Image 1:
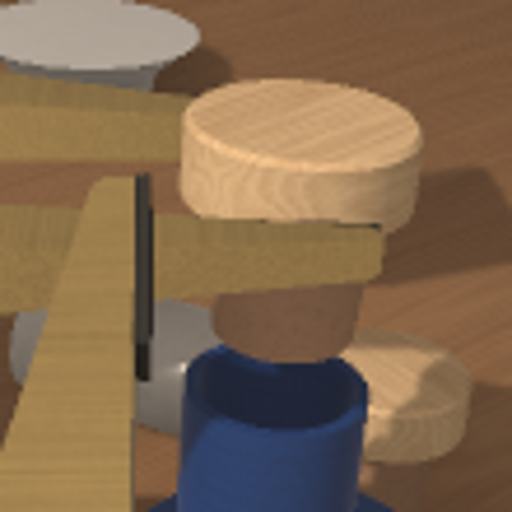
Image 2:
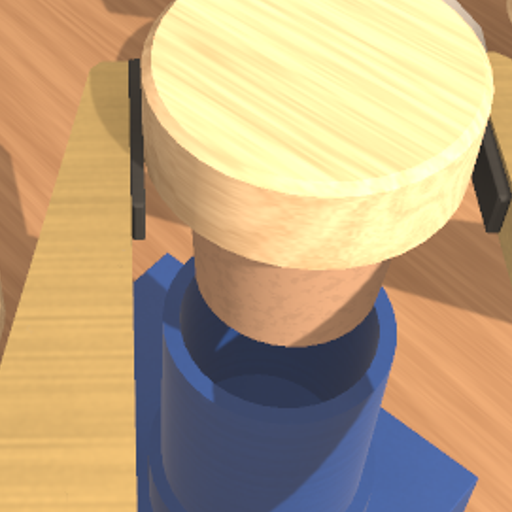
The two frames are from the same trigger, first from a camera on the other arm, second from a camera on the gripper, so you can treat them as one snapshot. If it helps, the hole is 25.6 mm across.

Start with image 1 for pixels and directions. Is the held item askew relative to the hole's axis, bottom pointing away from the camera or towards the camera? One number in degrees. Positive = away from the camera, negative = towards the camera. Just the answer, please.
0

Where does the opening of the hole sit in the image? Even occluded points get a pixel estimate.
(276, 385)

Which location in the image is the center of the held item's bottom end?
(282, 326)

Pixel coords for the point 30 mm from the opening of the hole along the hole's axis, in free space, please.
(292, 217)

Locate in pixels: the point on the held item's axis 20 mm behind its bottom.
(294, 211)

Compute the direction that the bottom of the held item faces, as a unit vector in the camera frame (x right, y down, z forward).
[-0.04, 0.88, 0.47]

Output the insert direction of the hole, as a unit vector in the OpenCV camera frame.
[-0.03, 0.88, 0.47]

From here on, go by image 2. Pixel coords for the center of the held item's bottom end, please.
(286, 269)

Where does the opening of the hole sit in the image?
(278, 320)

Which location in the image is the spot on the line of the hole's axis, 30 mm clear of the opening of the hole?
(299, 166)

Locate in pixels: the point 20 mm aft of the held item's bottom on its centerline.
(301, 158)

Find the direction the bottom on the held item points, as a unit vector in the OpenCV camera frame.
[0.04, 0.68, 0.73]

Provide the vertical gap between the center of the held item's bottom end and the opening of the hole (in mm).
11.0

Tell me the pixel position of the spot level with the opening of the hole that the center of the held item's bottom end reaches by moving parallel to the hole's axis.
(279, 320)

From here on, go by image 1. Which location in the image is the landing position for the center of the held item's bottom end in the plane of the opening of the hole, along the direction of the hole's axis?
(276, 385)

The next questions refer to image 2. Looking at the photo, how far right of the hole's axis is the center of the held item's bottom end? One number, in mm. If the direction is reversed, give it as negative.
+0.1

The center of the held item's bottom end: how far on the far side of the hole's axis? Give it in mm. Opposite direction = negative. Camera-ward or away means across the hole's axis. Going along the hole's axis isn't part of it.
0.0
